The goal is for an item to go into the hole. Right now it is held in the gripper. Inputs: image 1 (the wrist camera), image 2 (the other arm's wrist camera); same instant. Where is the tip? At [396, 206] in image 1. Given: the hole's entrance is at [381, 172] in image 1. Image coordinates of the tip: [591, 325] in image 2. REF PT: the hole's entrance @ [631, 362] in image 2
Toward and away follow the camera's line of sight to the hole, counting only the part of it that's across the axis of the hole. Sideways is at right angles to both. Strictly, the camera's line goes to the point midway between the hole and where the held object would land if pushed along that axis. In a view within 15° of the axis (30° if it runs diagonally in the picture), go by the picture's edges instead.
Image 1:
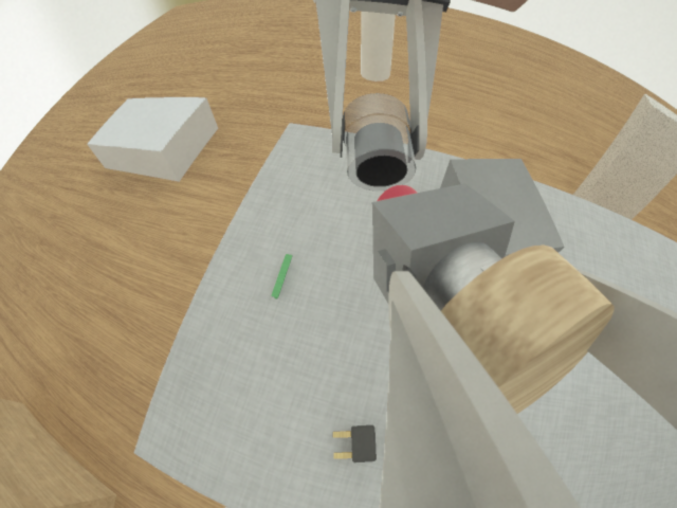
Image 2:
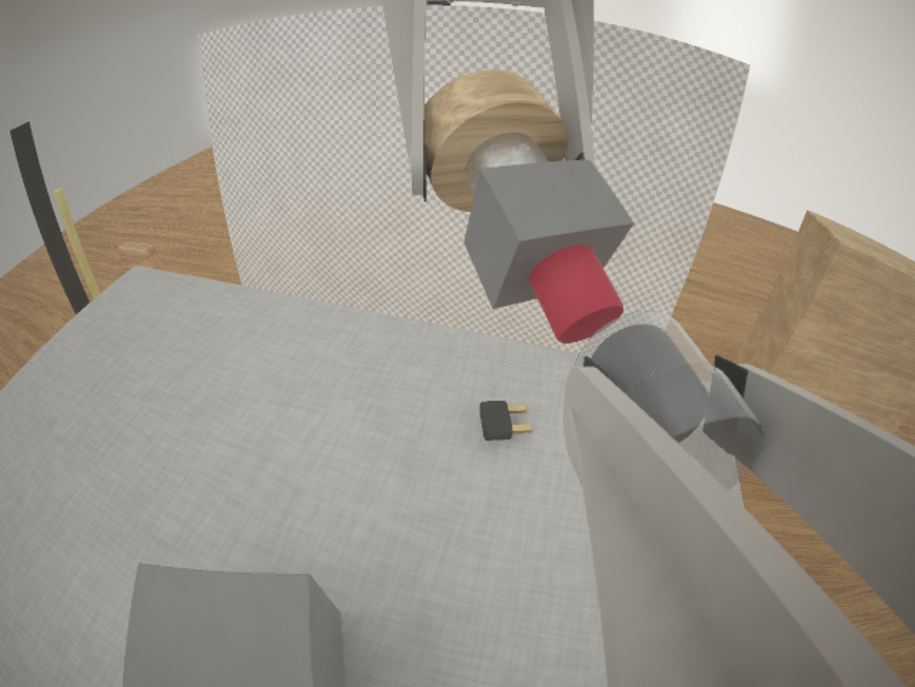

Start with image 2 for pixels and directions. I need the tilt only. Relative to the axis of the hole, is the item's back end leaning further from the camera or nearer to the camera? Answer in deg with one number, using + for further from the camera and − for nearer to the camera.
-33.5
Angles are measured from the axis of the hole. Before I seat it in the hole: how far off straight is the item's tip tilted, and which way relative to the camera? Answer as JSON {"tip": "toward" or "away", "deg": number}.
{"tip": "away", "deg": 33.5}
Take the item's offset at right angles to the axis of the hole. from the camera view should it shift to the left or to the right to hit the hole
to the right
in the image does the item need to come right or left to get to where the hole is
right
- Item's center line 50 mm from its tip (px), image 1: [454, 272]
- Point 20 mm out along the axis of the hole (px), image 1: [385, 205]
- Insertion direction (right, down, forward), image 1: [-0.01, -0.92, 0.39]
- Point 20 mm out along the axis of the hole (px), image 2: [607, 323]
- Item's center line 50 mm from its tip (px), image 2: [528, 207]
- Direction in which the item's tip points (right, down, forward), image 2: [0.33, 0.87, -0.37]
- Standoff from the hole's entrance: 19.9 mm
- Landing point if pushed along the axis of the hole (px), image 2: [613, 366]
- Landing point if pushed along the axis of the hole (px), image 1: [392, 173]
